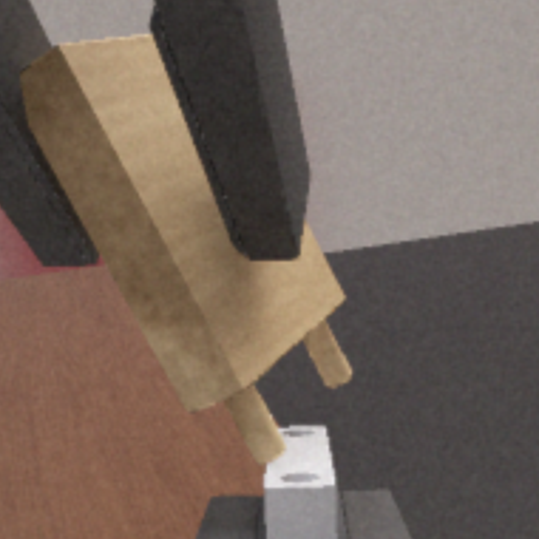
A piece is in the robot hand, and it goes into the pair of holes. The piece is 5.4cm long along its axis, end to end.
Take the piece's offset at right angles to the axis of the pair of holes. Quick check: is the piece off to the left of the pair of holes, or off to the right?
It's off to the right.

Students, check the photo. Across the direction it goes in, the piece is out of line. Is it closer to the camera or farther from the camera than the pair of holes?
Farther

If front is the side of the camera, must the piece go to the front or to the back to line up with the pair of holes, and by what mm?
To the front, 6.0 mm.

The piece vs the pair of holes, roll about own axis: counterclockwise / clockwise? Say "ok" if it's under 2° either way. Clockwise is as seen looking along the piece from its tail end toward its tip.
Clockwise

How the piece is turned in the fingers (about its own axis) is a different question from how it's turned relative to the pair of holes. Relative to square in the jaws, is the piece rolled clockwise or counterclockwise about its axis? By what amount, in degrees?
Clockwise, 11°

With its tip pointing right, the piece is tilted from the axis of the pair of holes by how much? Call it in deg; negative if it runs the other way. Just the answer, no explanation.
25

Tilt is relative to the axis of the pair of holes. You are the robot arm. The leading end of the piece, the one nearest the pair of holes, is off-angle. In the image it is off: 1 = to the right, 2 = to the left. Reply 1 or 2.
1

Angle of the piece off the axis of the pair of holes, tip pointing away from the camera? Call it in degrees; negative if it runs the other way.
3

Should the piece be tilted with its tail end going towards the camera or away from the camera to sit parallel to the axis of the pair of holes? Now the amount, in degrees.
Away, 3°

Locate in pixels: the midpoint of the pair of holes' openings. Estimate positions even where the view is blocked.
[298, 453]

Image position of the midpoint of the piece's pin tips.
[310, 417]

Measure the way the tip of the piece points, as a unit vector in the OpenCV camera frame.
[0.46, 0.87, 0.19]

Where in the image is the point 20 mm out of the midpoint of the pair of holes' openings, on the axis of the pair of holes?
[293, 301]

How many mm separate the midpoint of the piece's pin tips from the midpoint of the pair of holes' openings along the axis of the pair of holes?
3.6 mm

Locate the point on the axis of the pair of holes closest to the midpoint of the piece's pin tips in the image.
[297, 426]

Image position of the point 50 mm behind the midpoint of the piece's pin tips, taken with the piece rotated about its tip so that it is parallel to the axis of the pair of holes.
[297, 36]

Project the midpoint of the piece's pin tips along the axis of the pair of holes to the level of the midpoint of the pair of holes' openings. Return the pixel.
[311, 442]
